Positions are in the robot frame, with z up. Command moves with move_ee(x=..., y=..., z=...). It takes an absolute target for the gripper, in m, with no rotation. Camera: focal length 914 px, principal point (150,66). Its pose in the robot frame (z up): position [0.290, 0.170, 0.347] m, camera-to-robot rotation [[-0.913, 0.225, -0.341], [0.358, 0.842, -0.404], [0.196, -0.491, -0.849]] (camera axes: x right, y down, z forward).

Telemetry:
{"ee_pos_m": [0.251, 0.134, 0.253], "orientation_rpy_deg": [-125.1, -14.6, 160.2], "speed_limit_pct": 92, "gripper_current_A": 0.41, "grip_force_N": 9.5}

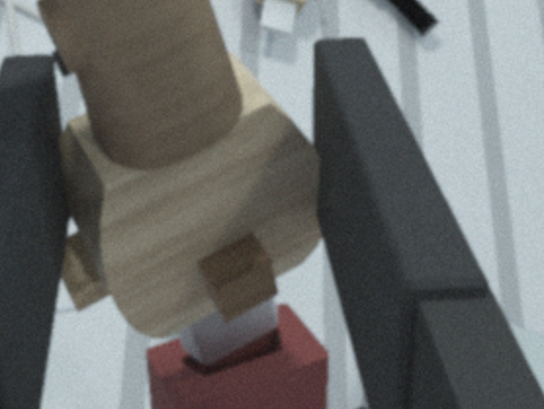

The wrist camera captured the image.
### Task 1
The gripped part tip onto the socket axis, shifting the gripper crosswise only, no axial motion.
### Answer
move_ee(x=0.251, y=0.134, z=0.253)
